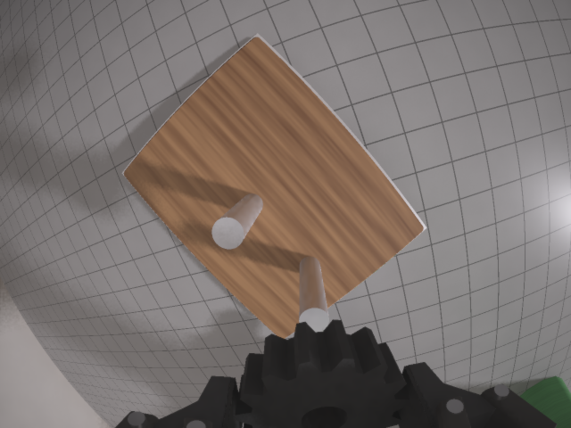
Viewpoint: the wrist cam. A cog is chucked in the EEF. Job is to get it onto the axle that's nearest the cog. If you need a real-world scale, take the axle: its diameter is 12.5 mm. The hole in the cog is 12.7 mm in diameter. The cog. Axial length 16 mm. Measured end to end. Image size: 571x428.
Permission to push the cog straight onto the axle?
Not yet. Tilt the cog's back end 3° to the left, pivoting on its leading end. Then push it straight on.
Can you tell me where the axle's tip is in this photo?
x=314, y=320
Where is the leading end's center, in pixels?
x=318, y=380
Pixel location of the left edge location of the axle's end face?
x=299, y=321
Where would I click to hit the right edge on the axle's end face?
x=329, y=319
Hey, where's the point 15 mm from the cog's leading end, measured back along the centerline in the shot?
x=323, y=416
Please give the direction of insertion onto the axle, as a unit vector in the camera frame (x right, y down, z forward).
[0.05, -0.21, 0.98]
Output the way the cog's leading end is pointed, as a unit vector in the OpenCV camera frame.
[-0.01, -0.24, 0.97]
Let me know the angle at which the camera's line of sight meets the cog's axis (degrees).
47°
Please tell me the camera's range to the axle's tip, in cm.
12.4 cm
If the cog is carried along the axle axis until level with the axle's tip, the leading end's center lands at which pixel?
x=314, y=320
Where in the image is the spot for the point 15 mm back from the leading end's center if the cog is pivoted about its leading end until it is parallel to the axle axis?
x=321, y=416
